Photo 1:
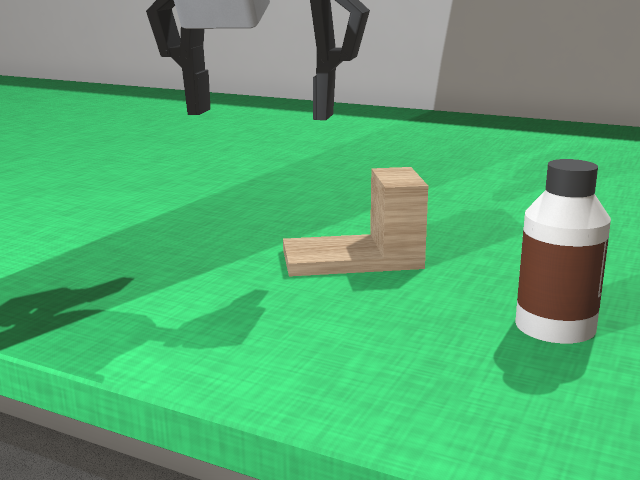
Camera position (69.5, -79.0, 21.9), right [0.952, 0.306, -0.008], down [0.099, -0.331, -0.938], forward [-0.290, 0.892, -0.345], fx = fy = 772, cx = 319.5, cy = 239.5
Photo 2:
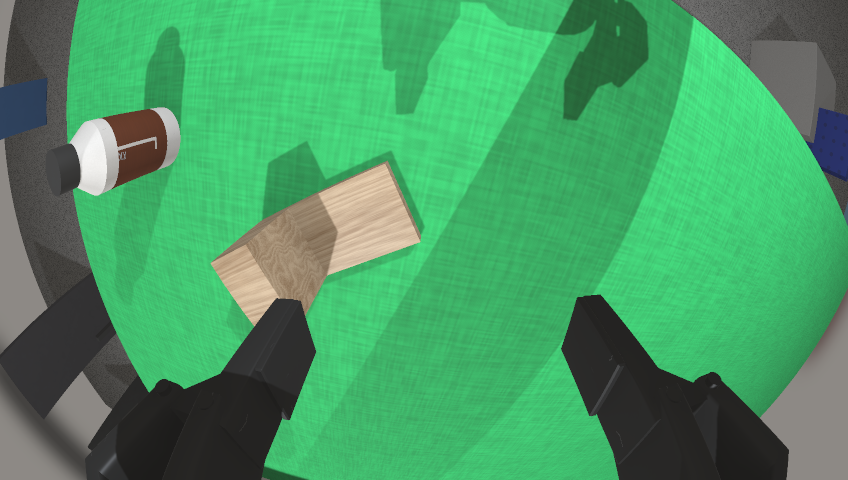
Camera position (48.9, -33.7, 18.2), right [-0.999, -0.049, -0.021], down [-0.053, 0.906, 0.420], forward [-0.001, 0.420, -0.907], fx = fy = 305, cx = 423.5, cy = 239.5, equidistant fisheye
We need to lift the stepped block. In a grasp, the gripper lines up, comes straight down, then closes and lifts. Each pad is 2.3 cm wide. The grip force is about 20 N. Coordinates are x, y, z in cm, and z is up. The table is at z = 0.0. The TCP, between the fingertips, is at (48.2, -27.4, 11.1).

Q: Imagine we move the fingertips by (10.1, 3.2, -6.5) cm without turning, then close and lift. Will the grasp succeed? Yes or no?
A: Yes
